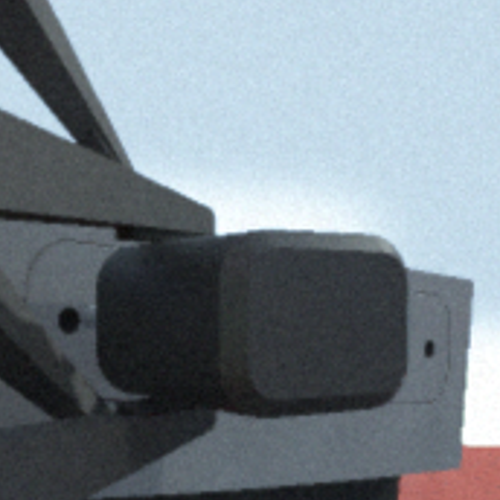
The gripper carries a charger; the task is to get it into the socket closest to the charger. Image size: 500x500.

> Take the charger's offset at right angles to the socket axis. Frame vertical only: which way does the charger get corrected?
Toward the bottom

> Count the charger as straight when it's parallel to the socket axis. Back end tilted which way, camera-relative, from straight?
Toward the camera.

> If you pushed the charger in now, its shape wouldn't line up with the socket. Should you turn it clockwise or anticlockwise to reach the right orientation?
Turn it clockwise.

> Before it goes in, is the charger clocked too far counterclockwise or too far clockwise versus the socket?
counterclockwise
